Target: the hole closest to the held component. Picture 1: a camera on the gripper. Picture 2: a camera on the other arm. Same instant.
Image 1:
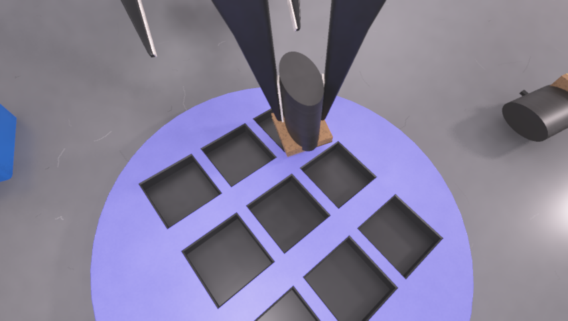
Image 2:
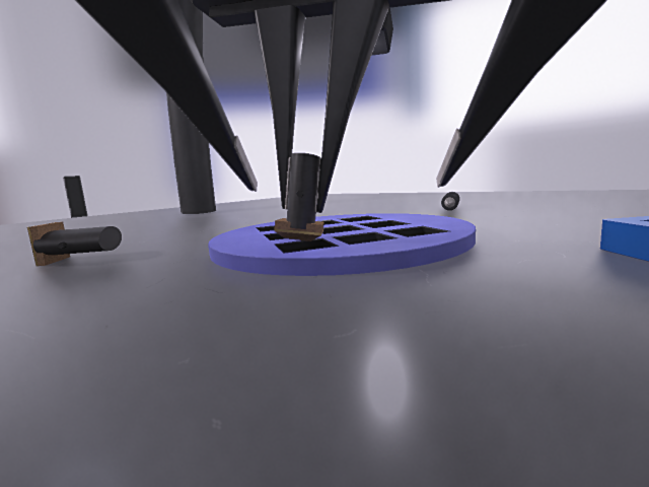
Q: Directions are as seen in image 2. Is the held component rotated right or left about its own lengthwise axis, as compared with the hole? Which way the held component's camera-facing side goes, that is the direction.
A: Left
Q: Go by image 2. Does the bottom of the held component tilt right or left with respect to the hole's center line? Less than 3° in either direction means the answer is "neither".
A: Left
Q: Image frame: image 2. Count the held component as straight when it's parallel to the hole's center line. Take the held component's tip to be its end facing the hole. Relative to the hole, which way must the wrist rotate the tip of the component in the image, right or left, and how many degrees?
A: Right, 9 degrees
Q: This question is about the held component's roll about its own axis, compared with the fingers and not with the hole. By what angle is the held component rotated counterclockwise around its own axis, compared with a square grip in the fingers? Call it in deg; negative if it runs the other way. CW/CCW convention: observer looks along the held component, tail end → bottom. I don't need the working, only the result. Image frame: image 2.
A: 20
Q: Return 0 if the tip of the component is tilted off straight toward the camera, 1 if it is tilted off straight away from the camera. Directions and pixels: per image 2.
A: 0
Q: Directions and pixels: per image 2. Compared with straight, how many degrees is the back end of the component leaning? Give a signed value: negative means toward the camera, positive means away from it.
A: +3°
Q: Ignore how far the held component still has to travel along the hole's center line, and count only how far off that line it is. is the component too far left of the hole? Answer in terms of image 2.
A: yes
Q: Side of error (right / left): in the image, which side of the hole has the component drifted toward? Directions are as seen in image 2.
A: Left
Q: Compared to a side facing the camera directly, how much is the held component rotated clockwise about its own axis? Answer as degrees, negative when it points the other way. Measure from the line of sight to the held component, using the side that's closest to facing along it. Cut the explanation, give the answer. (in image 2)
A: 6
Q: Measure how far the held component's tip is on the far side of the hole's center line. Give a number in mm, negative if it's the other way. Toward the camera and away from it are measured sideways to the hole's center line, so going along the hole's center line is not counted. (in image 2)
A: 11.5
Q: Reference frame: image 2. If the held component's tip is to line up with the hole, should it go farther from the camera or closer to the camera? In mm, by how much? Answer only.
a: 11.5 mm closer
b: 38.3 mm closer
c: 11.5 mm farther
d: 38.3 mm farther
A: a
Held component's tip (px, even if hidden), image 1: (301, 134)
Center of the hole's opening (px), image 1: (287, 122)
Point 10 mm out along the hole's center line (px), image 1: (289, 111)
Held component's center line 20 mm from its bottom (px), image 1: (301, 113)
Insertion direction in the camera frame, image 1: [-0.06, 0.51, 0.86]
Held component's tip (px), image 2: (299, 238)
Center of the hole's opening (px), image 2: (304, 245)
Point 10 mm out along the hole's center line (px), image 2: (303, 226)
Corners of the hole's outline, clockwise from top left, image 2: (274, 244), (321, 238), (338, 246), (284, 253)
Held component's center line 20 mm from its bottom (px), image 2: (302, 203)
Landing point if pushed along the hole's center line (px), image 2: (299, 241)
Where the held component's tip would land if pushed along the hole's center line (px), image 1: (301, 136)
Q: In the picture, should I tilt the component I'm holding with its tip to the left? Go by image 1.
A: Yes
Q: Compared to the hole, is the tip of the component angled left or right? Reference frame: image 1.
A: Right.
